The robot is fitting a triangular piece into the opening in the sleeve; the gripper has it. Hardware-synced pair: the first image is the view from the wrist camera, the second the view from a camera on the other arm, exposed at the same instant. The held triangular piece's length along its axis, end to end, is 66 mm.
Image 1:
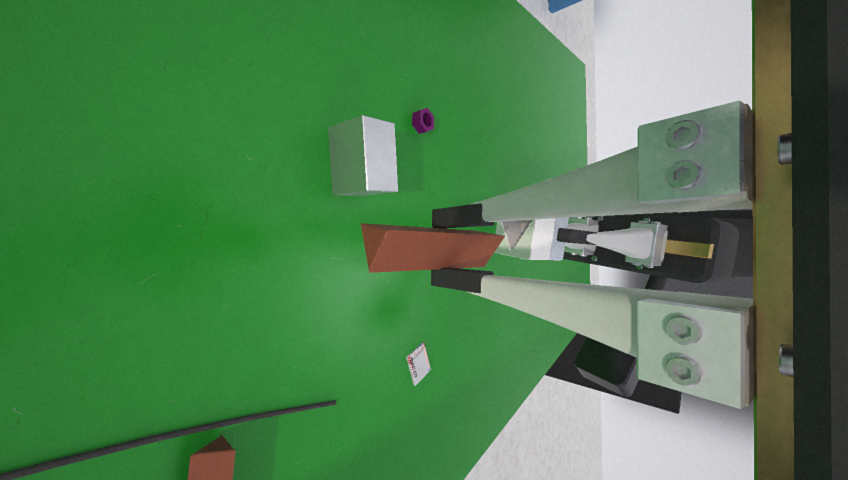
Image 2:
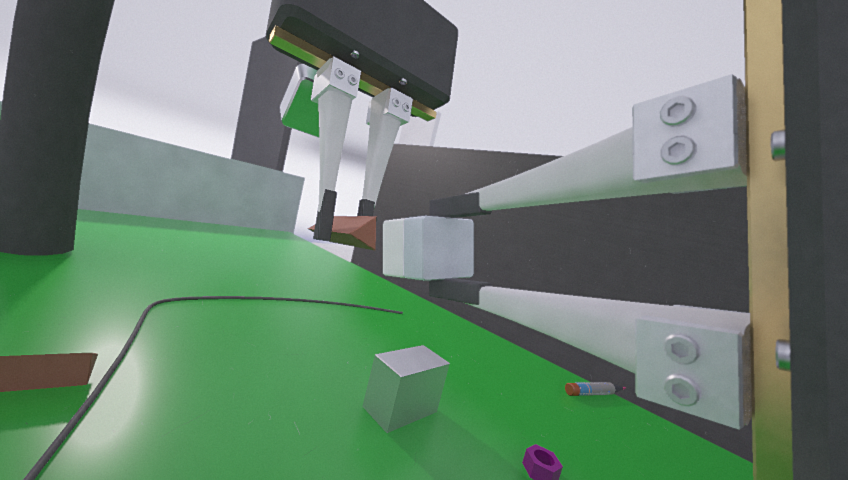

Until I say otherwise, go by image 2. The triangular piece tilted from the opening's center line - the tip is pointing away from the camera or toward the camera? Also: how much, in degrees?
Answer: Away, 1 degree
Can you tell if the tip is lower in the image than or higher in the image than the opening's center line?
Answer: Higher
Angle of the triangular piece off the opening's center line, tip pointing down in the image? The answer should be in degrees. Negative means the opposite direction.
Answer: 5
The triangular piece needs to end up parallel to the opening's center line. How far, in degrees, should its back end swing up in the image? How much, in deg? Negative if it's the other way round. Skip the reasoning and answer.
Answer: -5
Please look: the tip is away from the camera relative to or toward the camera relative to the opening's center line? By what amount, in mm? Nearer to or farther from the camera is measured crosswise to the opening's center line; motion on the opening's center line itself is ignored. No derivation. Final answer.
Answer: Toward, 8.1 mm
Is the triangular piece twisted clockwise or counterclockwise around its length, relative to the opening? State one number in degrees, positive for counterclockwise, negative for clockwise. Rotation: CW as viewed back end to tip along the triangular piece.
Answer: -2
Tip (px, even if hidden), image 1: x=488, y=244
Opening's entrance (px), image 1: x=513, y=229
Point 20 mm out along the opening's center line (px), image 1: x=488, y=227
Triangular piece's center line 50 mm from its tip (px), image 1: x=407, y=242
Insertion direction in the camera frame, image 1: [0.81, 0.05, 0.58]
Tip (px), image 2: x=367, y=233
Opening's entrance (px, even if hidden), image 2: x=408, y=248
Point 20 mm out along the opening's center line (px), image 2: x=387, y=247
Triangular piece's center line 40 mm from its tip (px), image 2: x=337, y=230
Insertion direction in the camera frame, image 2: [0.62, -0.02, -0.79]
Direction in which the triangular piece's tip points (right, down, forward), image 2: [0.63, 0.07, -0.77]
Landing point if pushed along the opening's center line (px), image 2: x=394, y=231
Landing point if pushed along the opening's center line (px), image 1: x=523, y=246
